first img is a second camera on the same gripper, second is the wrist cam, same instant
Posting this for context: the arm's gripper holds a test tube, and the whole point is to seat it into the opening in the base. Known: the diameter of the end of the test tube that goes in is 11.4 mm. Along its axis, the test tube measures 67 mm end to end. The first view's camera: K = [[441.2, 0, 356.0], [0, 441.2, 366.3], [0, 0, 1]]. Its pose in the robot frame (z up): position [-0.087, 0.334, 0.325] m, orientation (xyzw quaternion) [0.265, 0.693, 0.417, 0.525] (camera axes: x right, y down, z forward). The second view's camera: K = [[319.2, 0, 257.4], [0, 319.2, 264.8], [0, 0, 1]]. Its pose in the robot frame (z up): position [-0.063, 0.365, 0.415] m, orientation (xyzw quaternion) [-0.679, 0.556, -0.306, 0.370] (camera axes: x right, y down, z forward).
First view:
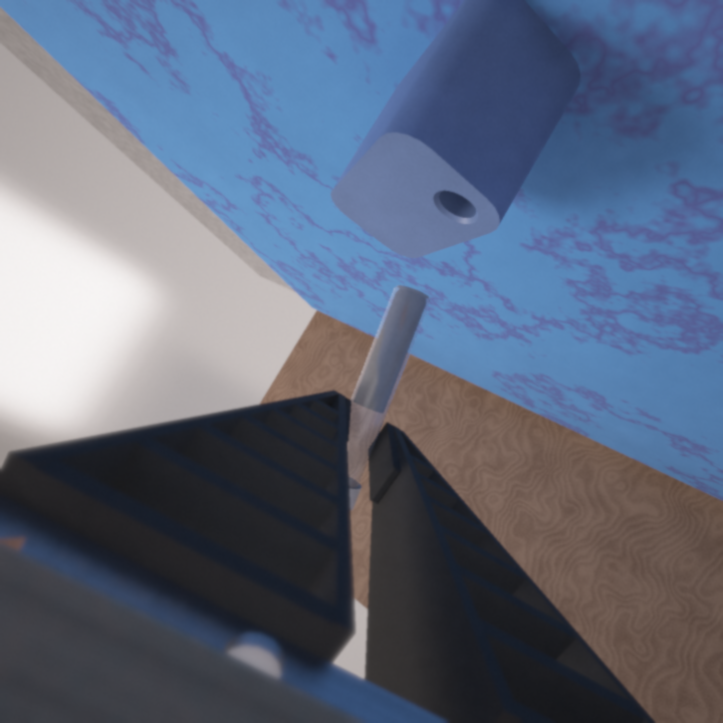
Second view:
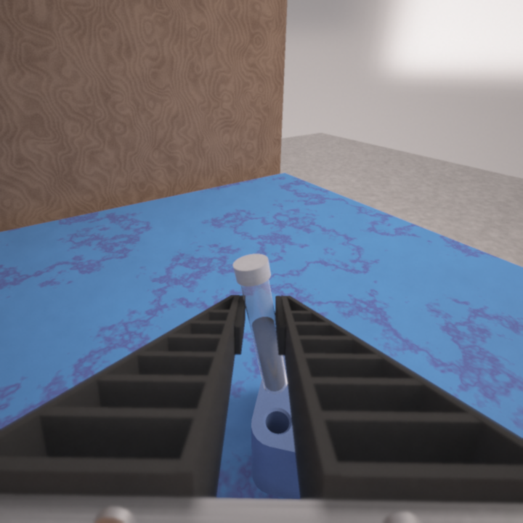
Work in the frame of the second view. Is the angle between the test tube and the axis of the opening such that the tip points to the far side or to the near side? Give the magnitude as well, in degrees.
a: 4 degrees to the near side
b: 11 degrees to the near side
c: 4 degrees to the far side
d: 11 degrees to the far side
a

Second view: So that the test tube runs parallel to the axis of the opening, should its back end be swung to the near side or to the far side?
Near side

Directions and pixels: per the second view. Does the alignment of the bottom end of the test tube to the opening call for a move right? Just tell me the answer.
Yes

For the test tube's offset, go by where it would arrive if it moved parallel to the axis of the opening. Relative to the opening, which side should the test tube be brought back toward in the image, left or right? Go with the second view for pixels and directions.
Right

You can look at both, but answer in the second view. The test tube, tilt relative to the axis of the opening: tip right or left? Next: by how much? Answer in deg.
10 degrees right

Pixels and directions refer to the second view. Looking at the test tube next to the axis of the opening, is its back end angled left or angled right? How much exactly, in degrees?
10 degrees left

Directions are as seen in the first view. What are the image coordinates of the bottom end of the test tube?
(413, 292)

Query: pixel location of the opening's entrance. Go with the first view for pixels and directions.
(455, 207)

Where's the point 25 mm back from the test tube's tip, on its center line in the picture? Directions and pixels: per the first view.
(382, 370)

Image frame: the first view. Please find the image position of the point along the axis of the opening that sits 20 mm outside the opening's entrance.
(423, 262)

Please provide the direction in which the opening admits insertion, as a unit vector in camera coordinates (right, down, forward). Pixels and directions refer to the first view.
[0.51, -0.86, 0.10]

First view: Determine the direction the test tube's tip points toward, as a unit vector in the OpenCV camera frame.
[0.36, -0.93, -0.01]

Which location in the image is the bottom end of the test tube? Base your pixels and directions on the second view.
(275, 385)

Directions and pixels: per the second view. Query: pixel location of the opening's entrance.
(277, 420)

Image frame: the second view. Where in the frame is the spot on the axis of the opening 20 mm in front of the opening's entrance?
(279, 397)

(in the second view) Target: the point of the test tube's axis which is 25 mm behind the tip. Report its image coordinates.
(267, 345)

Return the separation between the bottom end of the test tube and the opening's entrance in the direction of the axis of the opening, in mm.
29

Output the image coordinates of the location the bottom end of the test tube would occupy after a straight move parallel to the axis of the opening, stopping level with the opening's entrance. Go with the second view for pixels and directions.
(273, 420)

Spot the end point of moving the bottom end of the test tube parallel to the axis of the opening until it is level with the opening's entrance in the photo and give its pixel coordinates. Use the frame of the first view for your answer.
(460, 211)

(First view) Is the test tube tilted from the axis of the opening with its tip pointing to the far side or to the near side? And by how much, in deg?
6 degrees to the near side

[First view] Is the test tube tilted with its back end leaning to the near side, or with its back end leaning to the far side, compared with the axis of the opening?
Far side
